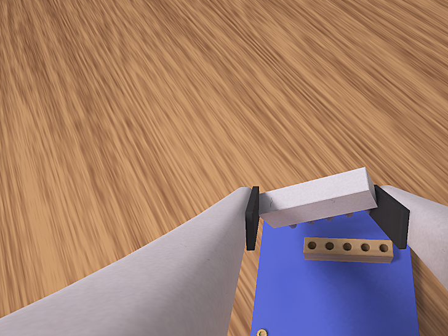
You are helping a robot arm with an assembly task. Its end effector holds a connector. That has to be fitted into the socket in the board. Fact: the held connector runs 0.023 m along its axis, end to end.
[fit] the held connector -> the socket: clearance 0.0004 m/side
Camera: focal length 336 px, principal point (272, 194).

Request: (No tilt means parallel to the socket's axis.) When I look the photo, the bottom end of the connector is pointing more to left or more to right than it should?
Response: right
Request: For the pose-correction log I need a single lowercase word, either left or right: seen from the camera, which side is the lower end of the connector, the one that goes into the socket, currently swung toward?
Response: right
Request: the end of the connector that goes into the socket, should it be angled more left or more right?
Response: left
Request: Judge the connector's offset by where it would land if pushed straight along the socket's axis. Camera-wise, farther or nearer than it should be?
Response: Farther
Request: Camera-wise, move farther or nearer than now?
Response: Nearer
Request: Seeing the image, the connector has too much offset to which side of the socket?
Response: The left
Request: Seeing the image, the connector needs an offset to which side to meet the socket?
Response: The right
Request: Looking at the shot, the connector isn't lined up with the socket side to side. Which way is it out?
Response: Left
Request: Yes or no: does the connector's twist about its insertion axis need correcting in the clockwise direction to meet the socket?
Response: Yes
